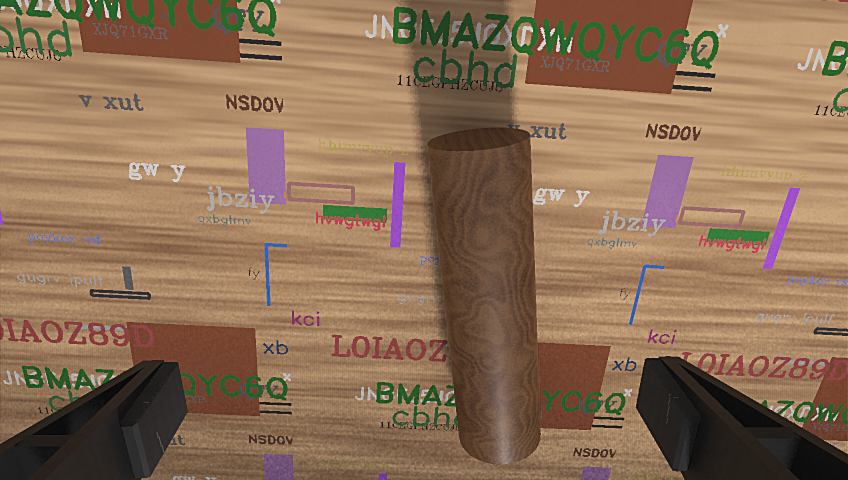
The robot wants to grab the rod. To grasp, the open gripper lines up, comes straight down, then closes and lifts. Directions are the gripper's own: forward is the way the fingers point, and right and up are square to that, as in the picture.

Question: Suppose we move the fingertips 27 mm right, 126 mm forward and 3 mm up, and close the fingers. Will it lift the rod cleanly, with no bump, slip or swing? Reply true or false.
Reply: false
